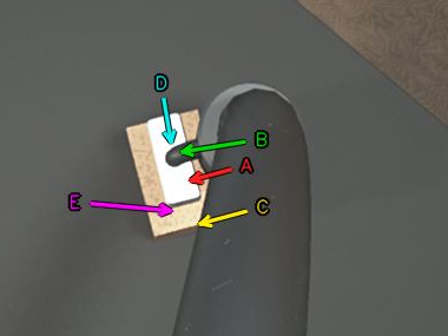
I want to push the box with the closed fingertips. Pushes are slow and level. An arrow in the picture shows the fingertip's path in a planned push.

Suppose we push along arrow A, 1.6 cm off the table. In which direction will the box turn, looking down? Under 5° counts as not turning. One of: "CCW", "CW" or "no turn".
no turn
